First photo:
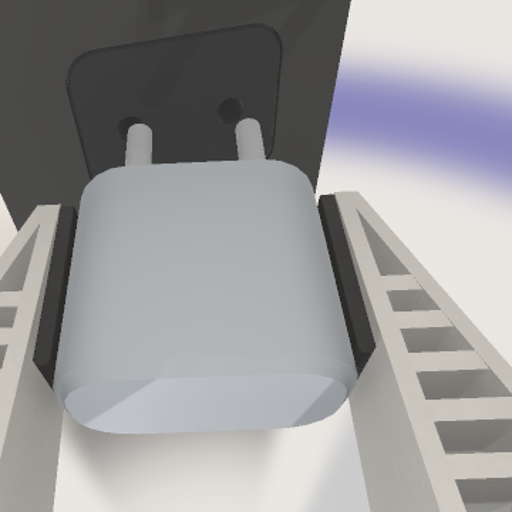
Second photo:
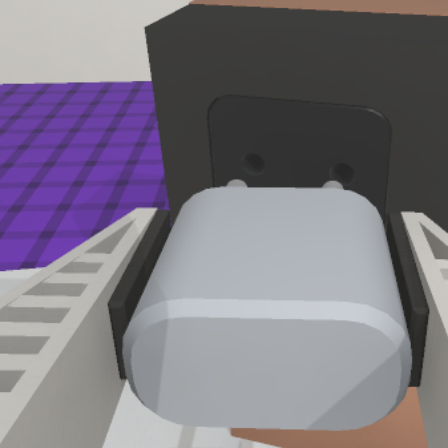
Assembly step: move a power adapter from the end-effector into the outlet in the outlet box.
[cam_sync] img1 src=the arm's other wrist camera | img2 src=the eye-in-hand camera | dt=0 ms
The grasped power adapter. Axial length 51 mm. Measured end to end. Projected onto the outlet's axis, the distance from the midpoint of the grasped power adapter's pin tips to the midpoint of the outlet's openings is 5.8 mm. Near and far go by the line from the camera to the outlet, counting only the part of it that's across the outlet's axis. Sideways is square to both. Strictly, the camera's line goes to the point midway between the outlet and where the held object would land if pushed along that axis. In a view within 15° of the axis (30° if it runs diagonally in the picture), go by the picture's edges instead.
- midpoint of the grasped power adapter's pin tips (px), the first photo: (193, 129)
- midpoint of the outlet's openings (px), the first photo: (181, 120)
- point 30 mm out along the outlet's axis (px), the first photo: (228, 227)
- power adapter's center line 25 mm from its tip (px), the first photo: (198, 237)
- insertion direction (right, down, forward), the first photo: [-0.25, -0.73, 0.63]
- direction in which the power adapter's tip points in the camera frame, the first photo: [-0.02, -0.81, 0.58]
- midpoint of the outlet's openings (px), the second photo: (296, 169)
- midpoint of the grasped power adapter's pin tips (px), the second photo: (284, 188)
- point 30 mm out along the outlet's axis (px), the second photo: (250, 255)
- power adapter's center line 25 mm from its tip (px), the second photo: (277, 257)
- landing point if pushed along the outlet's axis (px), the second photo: (292, 175)
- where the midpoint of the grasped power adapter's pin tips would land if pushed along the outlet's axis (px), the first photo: (185, 112)
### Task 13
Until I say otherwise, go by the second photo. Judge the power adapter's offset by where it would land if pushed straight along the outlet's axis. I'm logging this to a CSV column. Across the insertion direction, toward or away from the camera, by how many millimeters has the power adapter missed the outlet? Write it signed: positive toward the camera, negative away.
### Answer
-2
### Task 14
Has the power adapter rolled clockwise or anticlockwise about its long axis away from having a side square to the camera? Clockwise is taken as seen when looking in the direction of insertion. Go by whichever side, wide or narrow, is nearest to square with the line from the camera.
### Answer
anticlockwise
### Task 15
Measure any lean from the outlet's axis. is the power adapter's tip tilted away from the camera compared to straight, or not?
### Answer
yes
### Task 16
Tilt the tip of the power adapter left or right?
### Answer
Right
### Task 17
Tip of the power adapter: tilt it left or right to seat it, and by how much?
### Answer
Right by 10°
